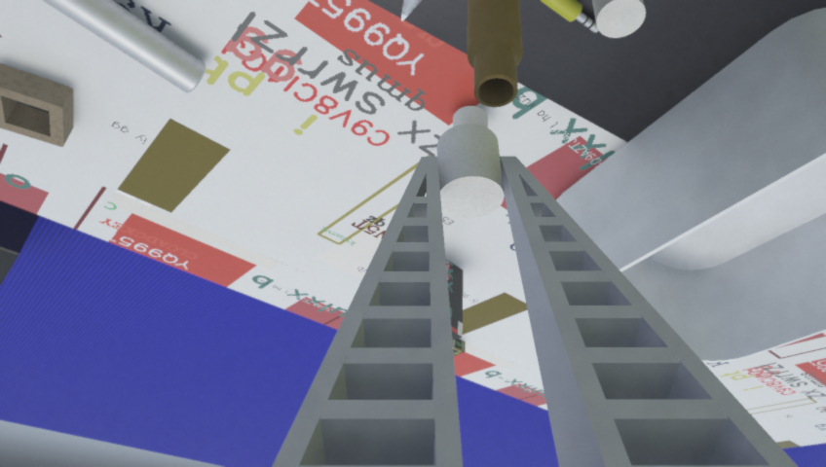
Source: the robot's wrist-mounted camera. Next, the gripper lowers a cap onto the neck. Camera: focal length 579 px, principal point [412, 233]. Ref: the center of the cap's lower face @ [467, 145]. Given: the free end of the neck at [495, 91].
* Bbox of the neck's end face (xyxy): [474, 74, 517, 107]
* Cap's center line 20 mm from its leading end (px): [470, 196]
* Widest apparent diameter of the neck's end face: 44 px
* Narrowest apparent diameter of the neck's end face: 33 px
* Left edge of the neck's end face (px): [474, 92]
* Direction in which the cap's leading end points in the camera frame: [0.01, -0.81, 0.59]
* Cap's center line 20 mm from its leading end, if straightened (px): [466, 198]
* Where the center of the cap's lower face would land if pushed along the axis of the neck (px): [467, 121]

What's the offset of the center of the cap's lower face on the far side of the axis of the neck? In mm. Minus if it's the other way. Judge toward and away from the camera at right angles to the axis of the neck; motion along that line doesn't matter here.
11.6

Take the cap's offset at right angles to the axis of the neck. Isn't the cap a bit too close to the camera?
No

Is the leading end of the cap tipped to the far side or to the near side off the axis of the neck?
Far side

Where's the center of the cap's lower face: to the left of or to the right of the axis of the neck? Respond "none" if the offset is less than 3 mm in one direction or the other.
Left
